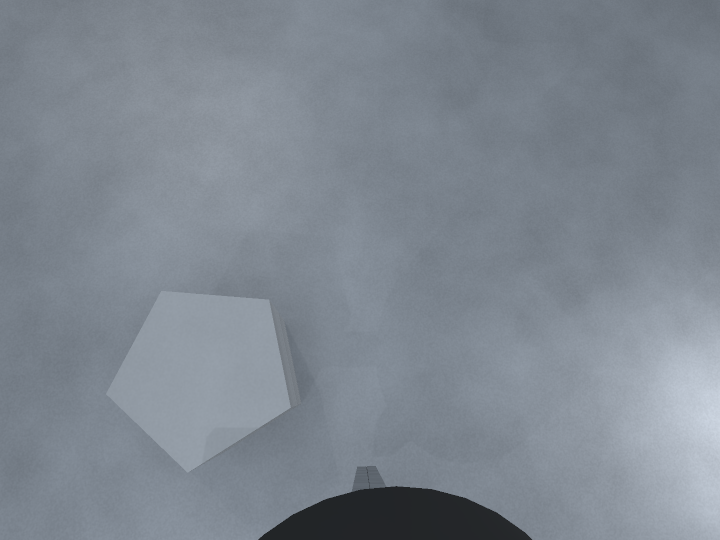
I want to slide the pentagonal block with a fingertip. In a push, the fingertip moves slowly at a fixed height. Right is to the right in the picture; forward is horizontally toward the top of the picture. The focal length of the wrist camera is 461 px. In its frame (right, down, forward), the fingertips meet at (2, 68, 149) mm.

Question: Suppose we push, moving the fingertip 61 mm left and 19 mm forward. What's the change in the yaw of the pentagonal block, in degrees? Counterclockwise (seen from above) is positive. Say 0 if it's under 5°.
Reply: -38
